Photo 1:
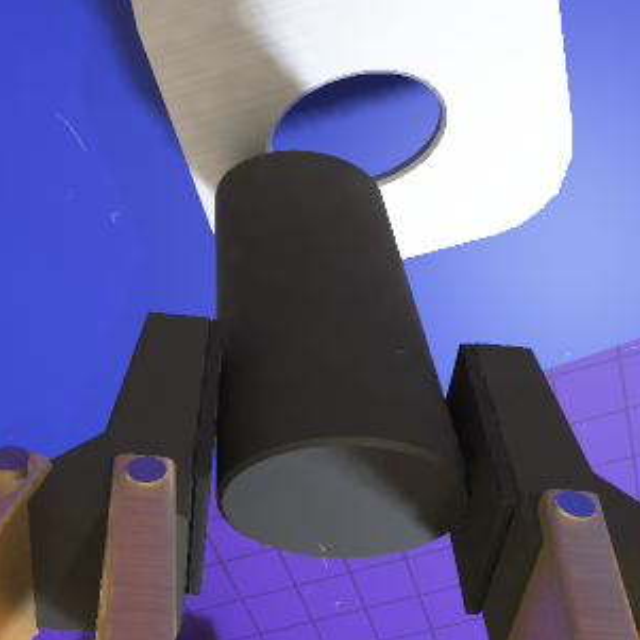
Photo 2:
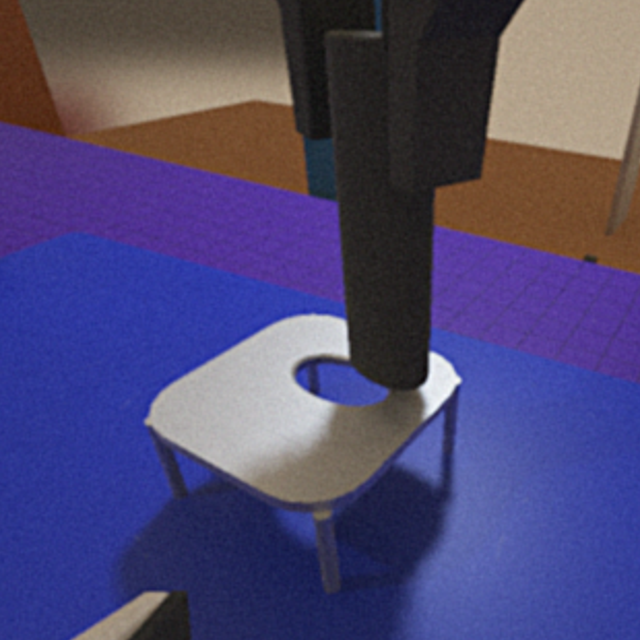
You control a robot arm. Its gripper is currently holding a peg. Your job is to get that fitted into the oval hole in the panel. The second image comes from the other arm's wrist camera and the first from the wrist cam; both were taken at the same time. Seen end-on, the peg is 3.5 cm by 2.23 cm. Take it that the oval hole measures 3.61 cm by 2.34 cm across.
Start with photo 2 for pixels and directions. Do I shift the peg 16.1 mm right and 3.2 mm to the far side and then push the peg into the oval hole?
Not yet. That move goes the wrong way. Tilt the peg's back end 2 degrees to the near side, pivoting on its tip. Turn it 23 degrees counterclockwise, as seen from its back end. Shift the peg 16.1 mm left and 3.2 mm to the far side. Then slide it straight in.
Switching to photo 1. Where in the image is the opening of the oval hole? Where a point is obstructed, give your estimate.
[356, 134]
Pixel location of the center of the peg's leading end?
[299, 200]
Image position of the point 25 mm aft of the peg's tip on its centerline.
[309, 260]
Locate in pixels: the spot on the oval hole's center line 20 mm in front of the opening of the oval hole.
[365, 174]
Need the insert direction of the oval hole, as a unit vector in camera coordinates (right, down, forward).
[-0.04, -0.61, 0.79]
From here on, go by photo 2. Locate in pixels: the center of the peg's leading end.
[388, 364]
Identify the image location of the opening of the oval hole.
[340, 377]
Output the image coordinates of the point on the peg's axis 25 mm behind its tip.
[386, 295]
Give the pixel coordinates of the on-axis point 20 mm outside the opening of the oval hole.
[335, 326]
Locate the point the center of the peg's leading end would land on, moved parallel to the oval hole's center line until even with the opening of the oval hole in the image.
[388, 381]
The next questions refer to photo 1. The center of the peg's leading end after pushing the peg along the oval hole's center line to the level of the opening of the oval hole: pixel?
[298, 186]
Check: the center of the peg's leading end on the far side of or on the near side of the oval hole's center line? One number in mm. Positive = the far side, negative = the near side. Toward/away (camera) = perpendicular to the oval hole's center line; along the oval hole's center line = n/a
9.1
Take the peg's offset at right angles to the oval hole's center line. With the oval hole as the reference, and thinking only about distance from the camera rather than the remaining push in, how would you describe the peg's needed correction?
Closer to the camera
